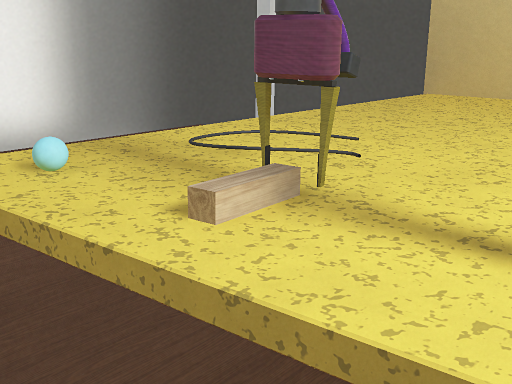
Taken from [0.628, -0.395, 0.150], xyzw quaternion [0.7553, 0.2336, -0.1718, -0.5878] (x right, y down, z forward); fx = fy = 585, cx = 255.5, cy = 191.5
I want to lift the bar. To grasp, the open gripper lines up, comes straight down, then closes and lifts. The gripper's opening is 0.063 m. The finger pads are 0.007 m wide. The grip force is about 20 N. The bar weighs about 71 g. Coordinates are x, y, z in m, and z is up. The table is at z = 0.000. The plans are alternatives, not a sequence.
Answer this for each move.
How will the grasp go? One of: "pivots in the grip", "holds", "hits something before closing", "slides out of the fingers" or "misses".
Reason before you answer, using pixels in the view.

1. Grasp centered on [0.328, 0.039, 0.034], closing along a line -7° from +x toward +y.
Open fingertips: [219, 165] and [271, 176]
Their height above the table: 0.034 m
Way in: clear.
Between the pads: nothing. They close 0.005 m short of it.
Answer: misses

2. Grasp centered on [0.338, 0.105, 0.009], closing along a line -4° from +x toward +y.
Open fingertips: [264, 179] and [316, 189]
Their height above the table: 0.009 m
Way in: clear.
The fingers overlap it by 0.020 m from their tips.
Width at the pads: 0.031 m
Once gripped, the pads press on it head-on.
Weight: about 71 g
Center of mass: [248, 190], 0.064 m horizontally from the middle of where it's gripped
The pads can hold that.
Answer: holds

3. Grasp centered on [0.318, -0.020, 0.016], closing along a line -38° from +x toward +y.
Open fingertips: [188, 192] and [204, 211]
Their height above the table: 0.016 m
Way in: clear.
The fingers overlap it by 0.013 m from their tips.
They meet a corner or a slope.
That's too steep for friction to hold.
Answer: slides out of the fingers

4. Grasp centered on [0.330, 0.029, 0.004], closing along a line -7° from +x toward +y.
Open fingertips: [215, 198] and [266, 210]
Their height above the table: 0.004 m
Way in: clear.
The fingers overlap it by 0.025 m from their tips.
Width at the pads: 0.031 m
Once gripped, the pads press on it head-on.
Weight: about 71 g
Center of mass: [248, 190], 0.013 m horizontally from the middle of where it's gripped
The pads can hold that.
Answer: holds

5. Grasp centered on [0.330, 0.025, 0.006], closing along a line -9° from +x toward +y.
Open fingertips: [214, 196] and [263, 209]
Their height above the table: 0.006 m
Way in: clear.
The fingers overlap it by 0.022 m from their tips.
Width at the pads: 0.032 m
Once gripped, the pads press on it about 5° from head-on.
Weight: about 71 g
Center of mass: [248, 190], 0.016 m horizontally from the middle of where it's gripped
The pads can hold that.
Answer: holds

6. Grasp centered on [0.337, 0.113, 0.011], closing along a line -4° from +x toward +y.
Open fingertips: [267, 176] and [318, 186]
Their height above the table: 0.011 m
Way in: clear.
Between the pads: nothing. They close 0.004 m to the side of it.
Answer: misses
